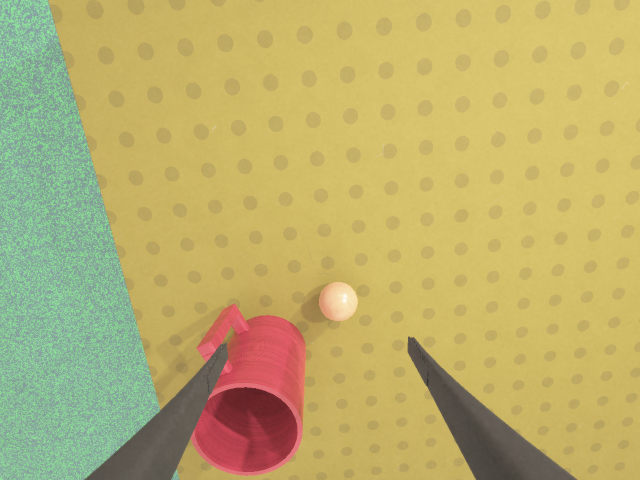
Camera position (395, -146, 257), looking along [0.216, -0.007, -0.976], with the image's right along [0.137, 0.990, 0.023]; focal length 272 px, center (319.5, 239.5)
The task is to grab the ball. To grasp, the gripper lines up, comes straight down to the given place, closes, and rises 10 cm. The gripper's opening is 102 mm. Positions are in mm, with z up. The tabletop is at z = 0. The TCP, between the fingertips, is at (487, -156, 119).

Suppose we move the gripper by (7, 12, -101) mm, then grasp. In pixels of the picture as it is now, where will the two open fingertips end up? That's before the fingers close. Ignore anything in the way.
(275, 288) and (384, 285)

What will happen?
A finger catches its edge, and pushes it aside.

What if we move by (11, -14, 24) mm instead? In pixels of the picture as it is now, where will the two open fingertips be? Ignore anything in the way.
(189, 403) and (397, 395)

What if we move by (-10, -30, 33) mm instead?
(130, 385) and (363, 377)

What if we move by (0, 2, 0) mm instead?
(230, 349) and (410, 343)

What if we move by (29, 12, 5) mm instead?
(256, 398) and (435, 391)
